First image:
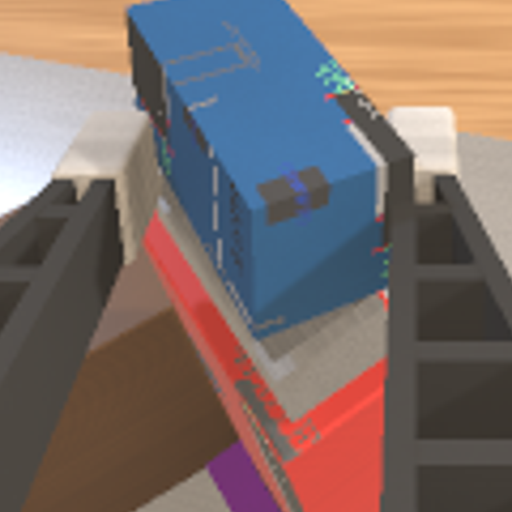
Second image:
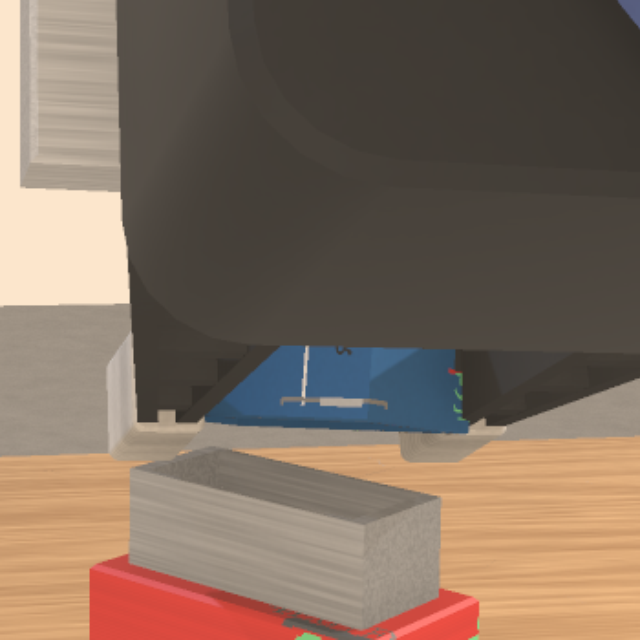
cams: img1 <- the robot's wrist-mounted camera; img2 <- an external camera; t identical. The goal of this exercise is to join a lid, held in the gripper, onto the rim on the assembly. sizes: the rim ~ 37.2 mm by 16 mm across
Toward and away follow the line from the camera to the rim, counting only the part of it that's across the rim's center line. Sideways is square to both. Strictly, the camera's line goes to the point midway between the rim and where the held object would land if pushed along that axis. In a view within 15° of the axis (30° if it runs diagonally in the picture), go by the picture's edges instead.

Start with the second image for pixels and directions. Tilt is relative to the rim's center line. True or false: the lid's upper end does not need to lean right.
true
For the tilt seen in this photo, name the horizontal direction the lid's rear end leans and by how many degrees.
Right, 3.2°
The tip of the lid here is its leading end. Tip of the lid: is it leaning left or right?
Left.
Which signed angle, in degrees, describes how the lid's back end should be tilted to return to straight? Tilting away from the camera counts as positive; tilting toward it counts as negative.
-15.7°
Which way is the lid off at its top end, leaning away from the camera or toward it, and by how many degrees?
Away from the camera, 15.7°
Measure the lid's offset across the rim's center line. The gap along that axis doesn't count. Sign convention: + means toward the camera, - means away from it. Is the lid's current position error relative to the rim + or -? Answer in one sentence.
The error is -.
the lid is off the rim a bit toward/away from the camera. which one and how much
away, 1.4 mm
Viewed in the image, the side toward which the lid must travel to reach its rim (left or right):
Left
